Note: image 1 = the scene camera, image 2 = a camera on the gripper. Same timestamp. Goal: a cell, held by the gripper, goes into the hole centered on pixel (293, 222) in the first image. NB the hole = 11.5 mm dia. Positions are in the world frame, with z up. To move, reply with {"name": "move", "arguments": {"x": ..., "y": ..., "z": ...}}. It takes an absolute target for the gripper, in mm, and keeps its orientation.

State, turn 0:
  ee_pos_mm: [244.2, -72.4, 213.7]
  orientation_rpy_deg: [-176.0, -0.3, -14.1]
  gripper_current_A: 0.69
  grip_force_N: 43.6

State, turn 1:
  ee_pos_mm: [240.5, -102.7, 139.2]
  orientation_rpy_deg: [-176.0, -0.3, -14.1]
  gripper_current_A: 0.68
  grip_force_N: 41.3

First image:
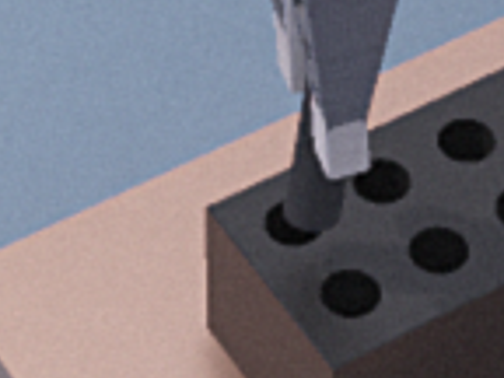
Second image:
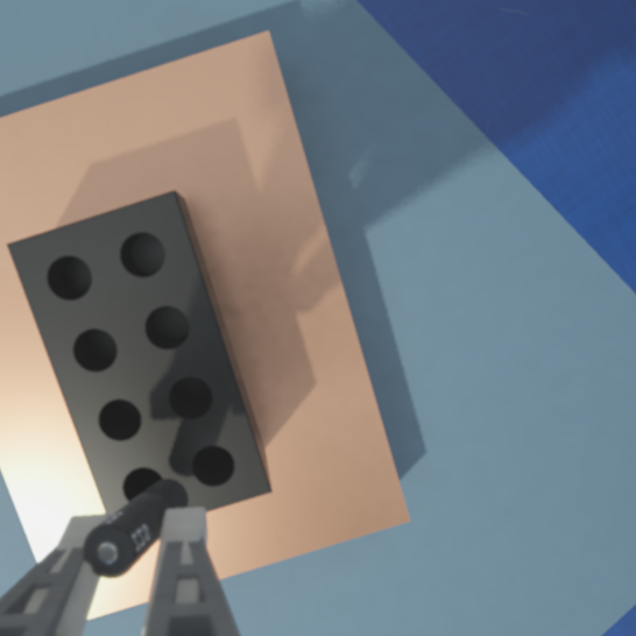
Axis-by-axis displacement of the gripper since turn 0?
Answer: [-3.7, -30.3, -74.5]
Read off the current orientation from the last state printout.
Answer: [-176.0, -0.3, -14.1]
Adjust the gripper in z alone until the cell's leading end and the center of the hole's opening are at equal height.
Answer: {"name": "move", "arguments": {"x": 240.5, "y": -102.7, "z": 128.2}}
